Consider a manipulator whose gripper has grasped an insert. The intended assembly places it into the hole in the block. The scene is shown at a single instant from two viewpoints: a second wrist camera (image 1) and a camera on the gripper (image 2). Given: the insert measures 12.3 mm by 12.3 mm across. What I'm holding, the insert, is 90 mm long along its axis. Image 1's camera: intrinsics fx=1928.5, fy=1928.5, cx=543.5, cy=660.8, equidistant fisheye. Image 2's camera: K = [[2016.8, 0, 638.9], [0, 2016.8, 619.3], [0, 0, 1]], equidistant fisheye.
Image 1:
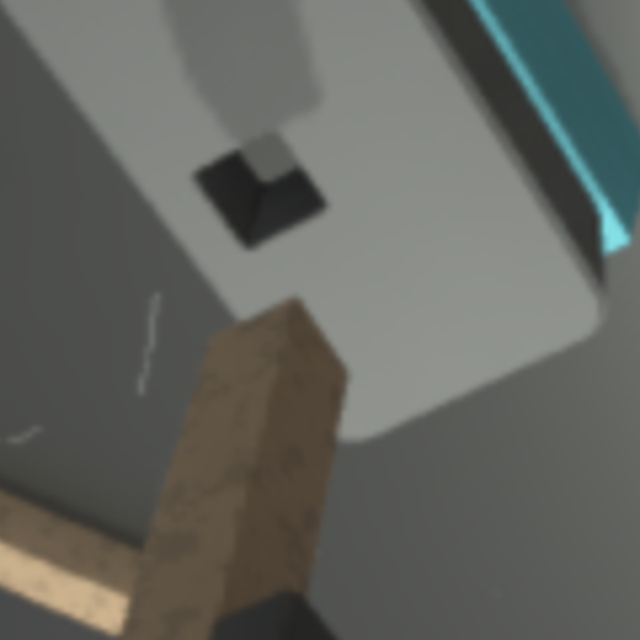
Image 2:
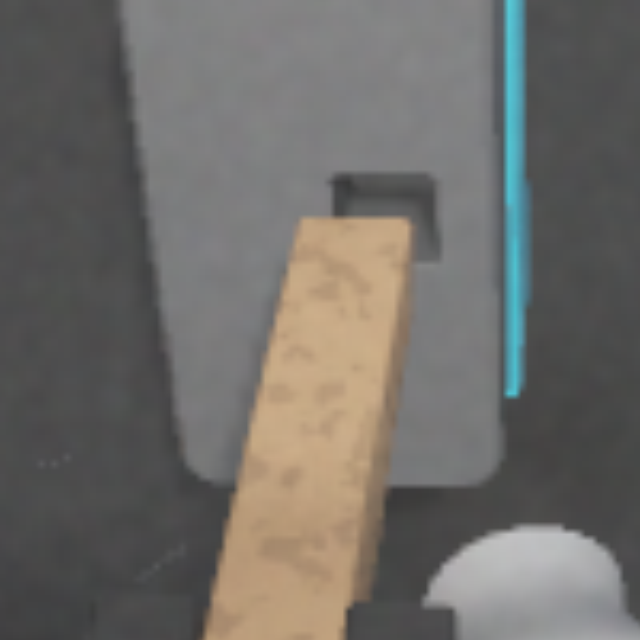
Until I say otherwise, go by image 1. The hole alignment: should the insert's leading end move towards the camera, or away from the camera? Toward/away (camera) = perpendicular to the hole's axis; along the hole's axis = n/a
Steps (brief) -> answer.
Image 1: leading end at [279, 356], hole at [259, 190]
Image 2: leading end at [357, 264], hole at [384, 221]
Let g be the gap along the axis, d the offset away from image 1's camera, and s the offset to the right in image 1
s ≈ 7.0 mm
In image 1 it looks 17.9 mm out along the axis: 0.48 g + 0.88 d - 0.03 s = 17.9
In image 2 it looks 5.2 mm out along the axis: 0.54 g - 0.71 d - 0.46 s = 5.2
Solving: g = 24.8 mm, d = 7.0 mm
=> towards
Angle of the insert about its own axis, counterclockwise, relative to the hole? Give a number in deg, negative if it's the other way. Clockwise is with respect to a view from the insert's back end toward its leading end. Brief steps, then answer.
Across its leading end, its midline runs from [235, 378] to [325, 335]
Matched to the hole, that would run from [236, 379] to [324, 334]
So it's rolled about 1° clockwise
=> -1
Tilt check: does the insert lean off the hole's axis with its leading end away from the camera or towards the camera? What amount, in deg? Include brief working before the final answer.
If it were straight, the insert would be seen about 33° from end-on
It's seen about 32° from end-on
Its back end leans 33 - 32 = 1° towards the camera, so its leading end points away from the camera
=> 1° away
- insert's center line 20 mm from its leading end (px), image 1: [255, 452]
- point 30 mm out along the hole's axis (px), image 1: [225, 317]
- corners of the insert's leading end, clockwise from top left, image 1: [207, 337], [297, 294], [352, 376], [263, 417]
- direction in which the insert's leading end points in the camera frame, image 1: [0.02, -0.64, 0.77]
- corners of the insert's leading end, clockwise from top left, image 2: [298, 216], [411, 219], [414, 310], [304, 307]
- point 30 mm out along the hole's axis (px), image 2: [357, 366]
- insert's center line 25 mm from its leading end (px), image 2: [328, 410]
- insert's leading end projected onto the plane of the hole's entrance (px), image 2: [380, 150]
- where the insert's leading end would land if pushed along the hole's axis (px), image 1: [302, 251]
